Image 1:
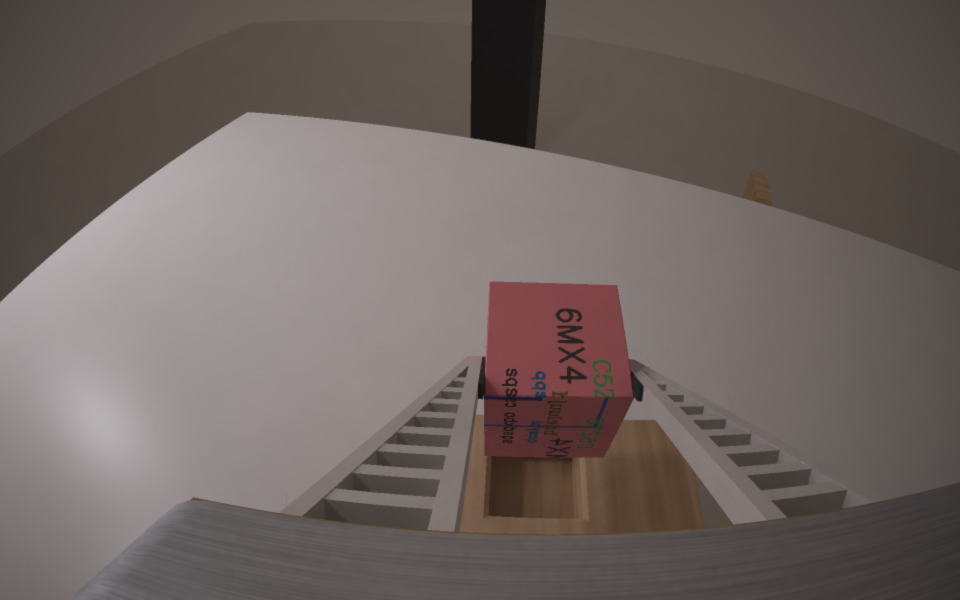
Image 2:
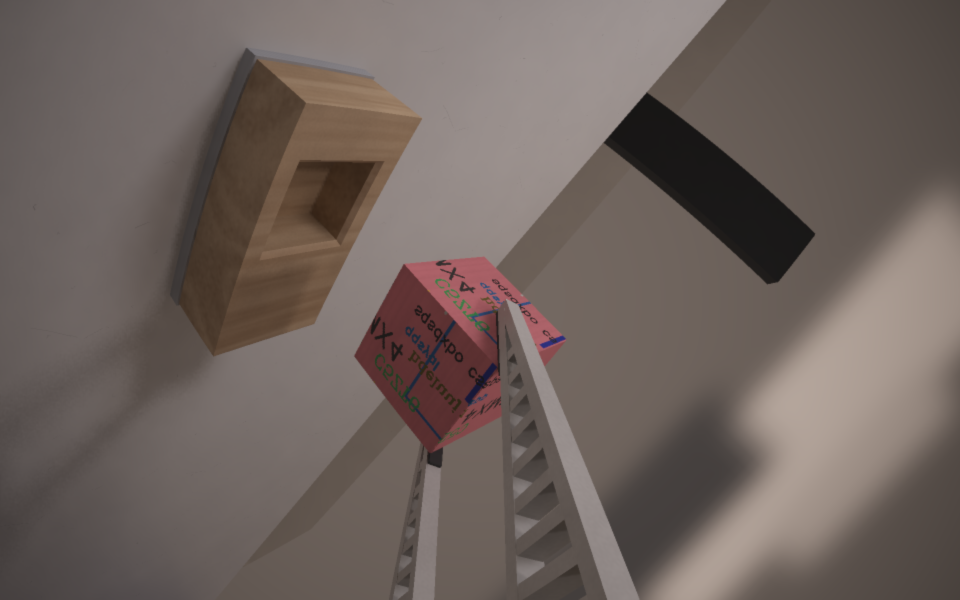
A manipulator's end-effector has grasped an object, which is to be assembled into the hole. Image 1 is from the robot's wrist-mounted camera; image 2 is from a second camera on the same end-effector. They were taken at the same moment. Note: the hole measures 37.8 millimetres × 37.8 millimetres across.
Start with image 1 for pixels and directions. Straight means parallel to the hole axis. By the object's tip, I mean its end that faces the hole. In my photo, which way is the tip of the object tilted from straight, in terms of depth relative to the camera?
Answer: Away from the camera
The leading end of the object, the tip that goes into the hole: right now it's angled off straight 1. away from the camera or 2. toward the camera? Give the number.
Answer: 1
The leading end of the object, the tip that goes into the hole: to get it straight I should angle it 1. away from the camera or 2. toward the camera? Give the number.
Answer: 2
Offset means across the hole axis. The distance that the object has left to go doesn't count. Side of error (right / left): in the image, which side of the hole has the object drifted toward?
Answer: Left
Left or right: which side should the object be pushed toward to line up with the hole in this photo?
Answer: right
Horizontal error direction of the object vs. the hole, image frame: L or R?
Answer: L
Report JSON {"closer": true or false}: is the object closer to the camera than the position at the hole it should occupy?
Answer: {"closer": true}
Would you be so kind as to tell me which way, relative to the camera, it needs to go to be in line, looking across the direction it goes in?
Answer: Away from the camera
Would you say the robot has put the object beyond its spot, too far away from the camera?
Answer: No
